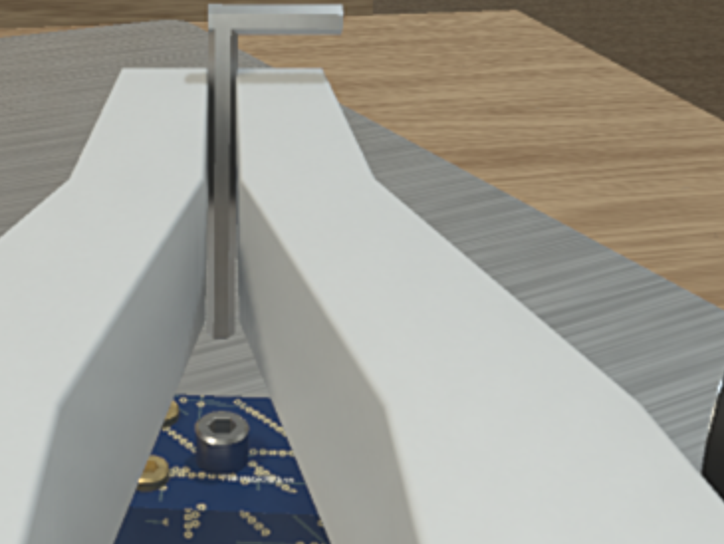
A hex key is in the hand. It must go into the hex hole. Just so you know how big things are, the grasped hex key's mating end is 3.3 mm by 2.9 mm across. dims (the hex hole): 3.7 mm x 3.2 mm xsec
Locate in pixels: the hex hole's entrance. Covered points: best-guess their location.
[221, 425]
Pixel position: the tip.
[220, 335]
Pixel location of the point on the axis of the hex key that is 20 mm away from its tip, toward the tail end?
[221, 170]
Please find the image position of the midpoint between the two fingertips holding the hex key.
[222, 129]
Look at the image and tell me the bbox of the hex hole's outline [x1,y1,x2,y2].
[208, 417, 235, 433]
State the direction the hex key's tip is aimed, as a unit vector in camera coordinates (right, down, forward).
[-0.01, 0.98, 0.21]
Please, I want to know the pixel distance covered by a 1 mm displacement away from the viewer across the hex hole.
4.8
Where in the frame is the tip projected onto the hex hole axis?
[222, 317]
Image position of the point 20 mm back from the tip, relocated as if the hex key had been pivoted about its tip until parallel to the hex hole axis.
[221, 177]
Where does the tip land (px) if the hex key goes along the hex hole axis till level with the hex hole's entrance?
[220, 445]
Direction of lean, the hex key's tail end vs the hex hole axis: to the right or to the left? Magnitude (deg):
0°
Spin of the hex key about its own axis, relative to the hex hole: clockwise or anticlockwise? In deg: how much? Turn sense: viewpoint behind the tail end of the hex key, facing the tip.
Unclear from this view: somewhere between 7° clockwise and 23° anticlockwise. A closer look or another angle would help.
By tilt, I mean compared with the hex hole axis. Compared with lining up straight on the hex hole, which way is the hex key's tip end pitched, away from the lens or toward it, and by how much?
Toward the lens, 6°
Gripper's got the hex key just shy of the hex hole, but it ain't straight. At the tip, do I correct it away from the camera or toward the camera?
Away
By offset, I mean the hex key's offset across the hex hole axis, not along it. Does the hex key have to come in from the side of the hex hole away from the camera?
No
